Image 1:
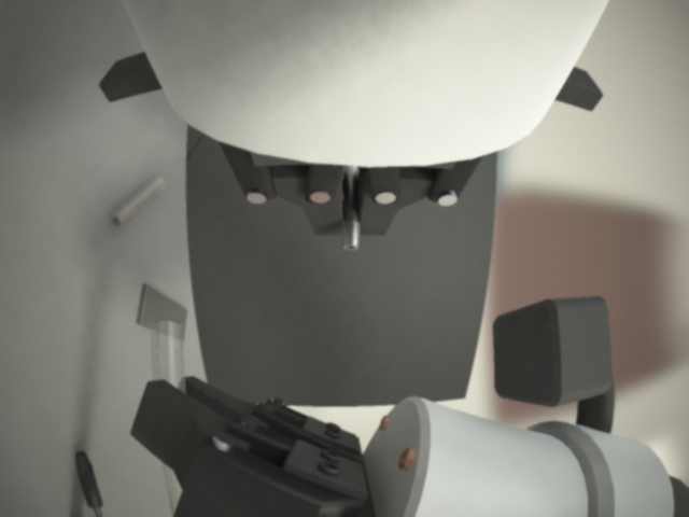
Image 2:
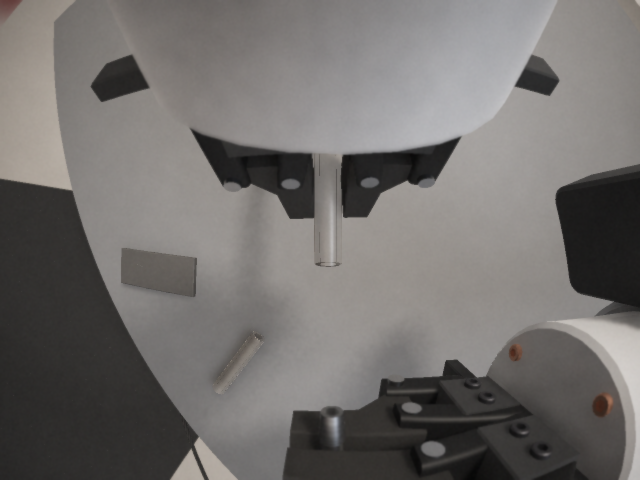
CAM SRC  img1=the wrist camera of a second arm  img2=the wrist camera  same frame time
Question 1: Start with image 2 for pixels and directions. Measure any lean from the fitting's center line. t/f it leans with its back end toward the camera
true
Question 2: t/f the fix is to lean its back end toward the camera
false
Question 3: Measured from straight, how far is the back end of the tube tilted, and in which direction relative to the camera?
6°, toward the camera
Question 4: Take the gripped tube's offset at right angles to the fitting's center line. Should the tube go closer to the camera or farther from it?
Closer
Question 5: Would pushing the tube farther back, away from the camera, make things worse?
Yes
